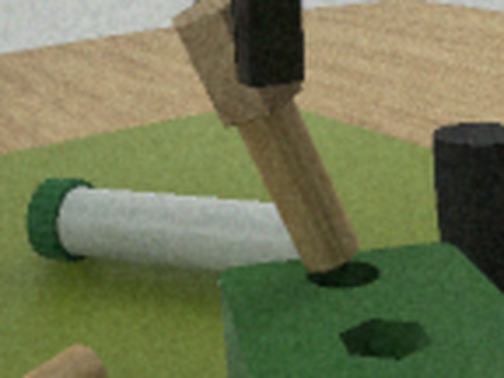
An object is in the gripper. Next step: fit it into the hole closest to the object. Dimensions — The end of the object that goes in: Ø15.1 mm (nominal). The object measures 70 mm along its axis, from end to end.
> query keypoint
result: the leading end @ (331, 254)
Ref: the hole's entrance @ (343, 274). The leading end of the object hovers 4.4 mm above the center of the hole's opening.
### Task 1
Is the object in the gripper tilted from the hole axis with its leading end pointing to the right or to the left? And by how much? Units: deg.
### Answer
right, 20°

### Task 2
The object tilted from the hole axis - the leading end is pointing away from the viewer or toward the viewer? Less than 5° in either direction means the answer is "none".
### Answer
away

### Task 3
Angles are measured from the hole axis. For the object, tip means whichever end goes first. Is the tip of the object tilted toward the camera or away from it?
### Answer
away

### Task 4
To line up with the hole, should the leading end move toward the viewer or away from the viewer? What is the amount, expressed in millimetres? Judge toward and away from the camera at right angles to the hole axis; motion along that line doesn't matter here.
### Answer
Can't tell exactly from this view: somewhere between 7 mm toward and 3 mm away. A closer look or another angle would help.

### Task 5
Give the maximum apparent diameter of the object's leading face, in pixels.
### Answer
60 px

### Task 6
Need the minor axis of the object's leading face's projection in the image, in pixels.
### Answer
27 px

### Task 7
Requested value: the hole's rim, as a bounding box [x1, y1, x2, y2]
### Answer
[306, 260, 380, 288]

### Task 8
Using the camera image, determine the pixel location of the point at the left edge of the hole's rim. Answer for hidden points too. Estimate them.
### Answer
(306, 275)

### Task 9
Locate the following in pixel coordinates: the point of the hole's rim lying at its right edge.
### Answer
(380, 272)

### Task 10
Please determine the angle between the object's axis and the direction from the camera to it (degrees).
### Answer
64°

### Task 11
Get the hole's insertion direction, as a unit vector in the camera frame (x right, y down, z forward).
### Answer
[0.06, 0.93, 0.37]

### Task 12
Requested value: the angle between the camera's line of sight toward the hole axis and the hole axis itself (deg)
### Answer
68°

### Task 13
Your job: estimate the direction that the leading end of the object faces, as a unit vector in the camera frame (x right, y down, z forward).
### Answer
[0.40, 0.80, 0.44]

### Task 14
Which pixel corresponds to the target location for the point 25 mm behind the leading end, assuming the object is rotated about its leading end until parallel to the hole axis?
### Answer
(327, 157)

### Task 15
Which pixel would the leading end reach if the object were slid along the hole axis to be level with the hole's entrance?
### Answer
(332, 270)

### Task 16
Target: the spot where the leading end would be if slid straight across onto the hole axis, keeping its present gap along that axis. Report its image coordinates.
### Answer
(342, 257)
